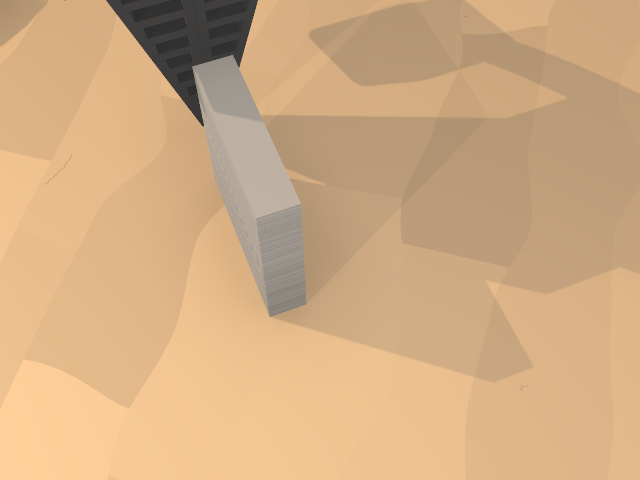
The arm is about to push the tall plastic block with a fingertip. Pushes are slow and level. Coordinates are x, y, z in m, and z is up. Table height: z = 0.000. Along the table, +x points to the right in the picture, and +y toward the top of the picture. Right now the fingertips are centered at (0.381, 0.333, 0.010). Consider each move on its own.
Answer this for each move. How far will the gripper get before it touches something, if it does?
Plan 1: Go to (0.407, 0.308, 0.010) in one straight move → About 0.019 m
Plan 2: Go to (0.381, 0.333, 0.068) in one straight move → All the way
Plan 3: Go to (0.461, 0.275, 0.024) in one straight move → About 0.022 m
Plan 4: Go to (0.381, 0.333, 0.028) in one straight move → All the way
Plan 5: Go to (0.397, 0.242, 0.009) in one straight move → About 0.018 m
